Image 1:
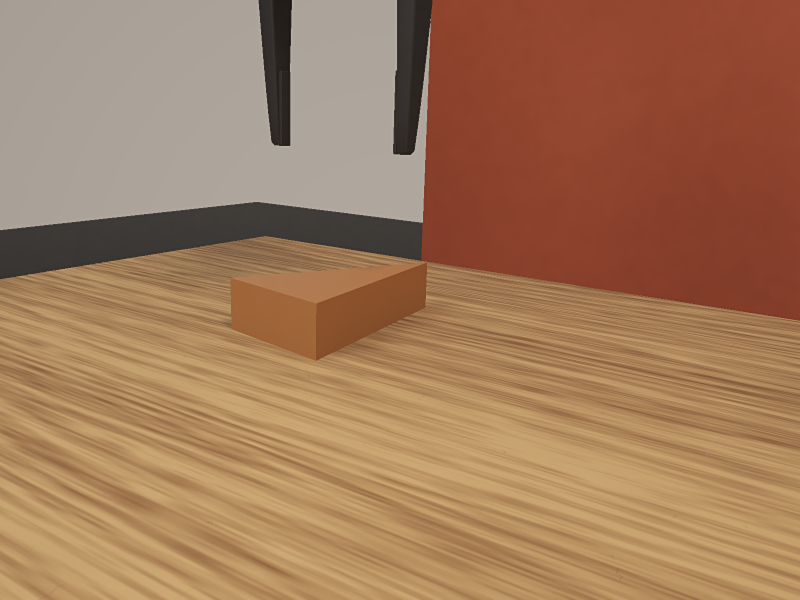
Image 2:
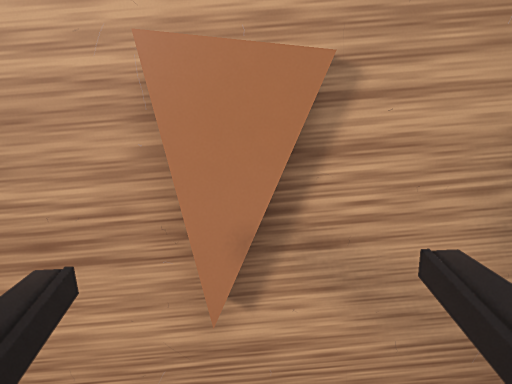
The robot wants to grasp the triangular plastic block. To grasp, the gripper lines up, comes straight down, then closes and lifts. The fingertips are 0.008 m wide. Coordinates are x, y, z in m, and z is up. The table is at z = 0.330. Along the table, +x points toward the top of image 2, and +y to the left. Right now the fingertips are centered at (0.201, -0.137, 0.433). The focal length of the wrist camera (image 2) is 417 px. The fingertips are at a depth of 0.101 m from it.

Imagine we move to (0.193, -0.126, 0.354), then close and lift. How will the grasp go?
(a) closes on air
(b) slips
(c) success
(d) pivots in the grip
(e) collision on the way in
c

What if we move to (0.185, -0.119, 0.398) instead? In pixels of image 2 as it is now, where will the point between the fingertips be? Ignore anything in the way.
(194, 262)

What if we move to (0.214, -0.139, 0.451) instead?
(265, 254)
